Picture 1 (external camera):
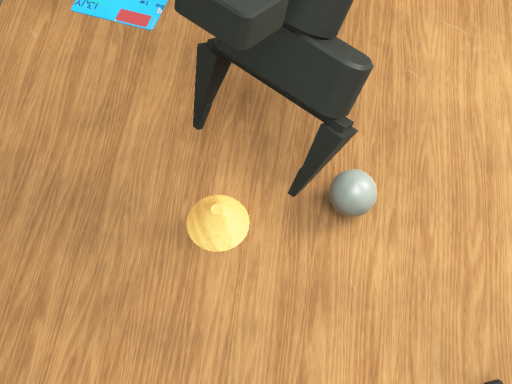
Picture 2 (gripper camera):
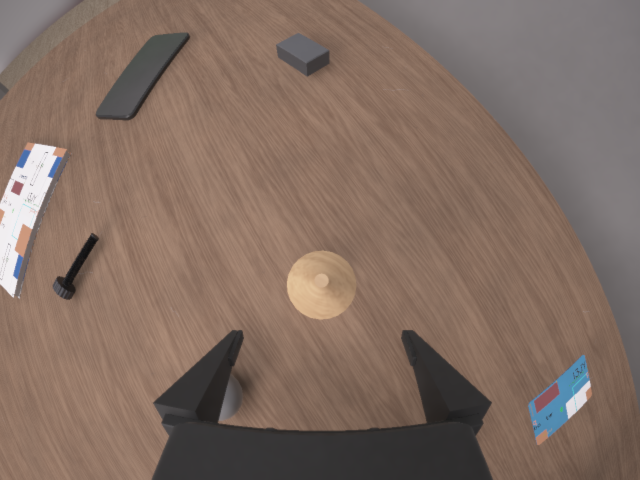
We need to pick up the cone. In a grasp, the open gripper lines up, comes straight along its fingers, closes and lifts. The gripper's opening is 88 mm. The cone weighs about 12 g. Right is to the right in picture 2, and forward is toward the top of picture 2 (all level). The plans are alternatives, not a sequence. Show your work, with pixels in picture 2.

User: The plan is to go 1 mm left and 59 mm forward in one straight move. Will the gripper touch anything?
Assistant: Path of the gripper's tip: (322, 336) to (319, 231)
Height above the table: 54 mm to 54 mm
Nothing is in the way.
Answer: No

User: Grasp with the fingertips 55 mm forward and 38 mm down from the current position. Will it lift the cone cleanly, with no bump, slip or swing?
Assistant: Open fingertips: (260, 253) and (384, 252)
Their height above the table: 16 mm
Way in: clear.
Between the pads: nothing. They close 3 mm to the side of it.
Answer: No.
